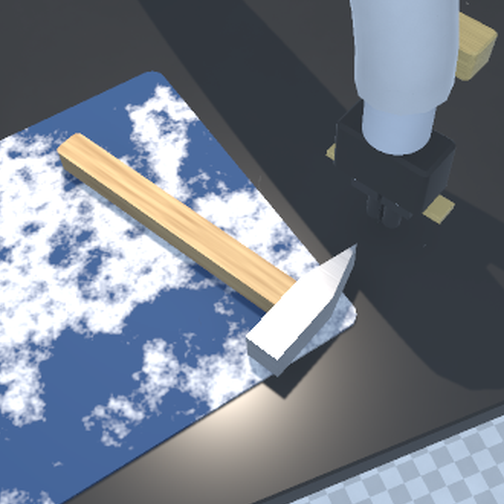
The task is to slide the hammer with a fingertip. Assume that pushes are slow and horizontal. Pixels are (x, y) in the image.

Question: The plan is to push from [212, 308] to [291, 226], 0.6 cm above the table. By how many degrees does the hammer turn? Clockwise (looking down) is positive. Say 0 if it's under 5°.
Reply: 61
